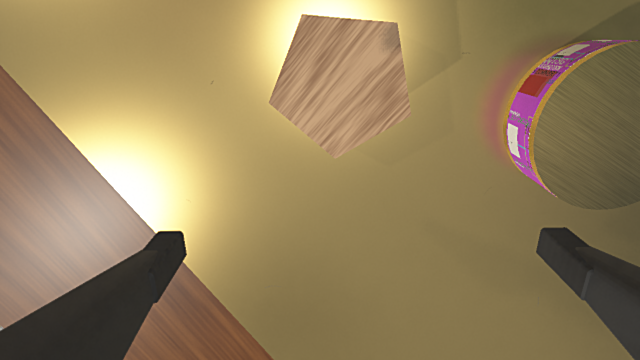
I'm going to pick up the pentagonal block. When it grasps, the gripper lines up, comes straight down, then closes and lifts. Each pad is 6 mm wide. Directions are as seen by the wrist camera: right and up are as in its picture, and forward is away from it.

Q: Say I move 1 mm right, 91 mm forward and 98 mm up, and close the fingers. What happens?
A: It's held firmly, and lifts cleanly.

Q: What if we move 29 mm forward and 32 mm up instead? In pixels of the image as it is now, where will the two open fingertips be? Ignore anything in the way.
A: [213, 141] and [491, 138]

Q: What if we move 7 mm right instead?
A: [208, 243] and [560, 240]

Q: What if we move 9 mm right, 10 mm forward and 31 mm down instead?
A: [224, 335] and [548, 334]
